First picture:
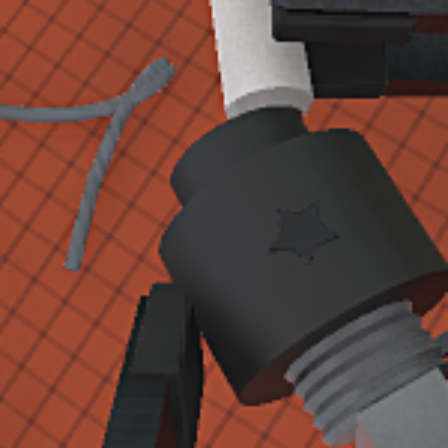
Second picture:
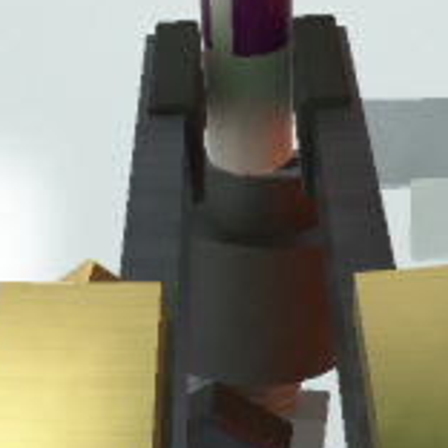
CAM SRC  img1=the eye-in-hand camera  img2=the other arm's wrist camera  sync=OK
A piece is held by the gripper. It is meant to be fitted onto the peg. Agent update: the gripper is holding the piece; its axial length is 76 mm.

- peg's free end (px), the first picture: (272, 119)
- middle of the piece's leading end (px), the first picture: (235, 151)
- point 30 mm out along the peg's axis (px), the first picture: (305, 315)
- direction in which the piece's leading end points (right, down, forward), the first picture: [-0.51, -0.76, 0.40]
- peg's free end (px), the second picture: (250, 160)
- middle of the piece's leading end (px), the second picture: (260, 159)
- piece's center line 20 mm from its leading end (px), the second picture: (252, 272)
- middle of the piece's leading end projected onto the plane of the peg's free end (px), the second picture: (260, 140)
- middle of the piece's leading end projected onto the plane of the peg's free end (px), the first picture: (231, 128)

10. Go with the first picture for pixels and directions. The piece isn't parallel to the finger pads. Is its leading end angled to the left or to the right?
left

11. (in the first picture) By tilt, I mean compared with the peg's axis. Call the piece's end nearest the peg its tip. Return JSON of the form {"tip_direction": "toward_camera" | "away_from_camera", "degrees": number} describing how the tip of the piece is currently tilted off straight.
{"tip_direction": "away_from_camera", "degrees": 3}

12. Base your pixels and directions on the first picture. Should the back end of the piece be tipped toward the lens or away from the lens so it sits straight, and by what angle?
Away from the lens, 3°

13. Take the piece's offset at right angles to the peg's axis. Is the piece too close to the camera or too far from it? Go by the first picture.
Too far

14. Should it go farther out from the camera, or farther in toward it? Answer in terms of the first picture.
Farther in toward the camera, 0.9 mm.

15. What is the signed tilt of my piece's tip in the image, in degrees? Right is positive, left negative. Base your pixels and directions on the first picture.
-20°

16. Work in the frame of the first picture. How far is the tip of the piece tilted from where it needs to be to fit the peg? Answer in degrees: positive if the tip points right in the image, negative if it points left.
-20°
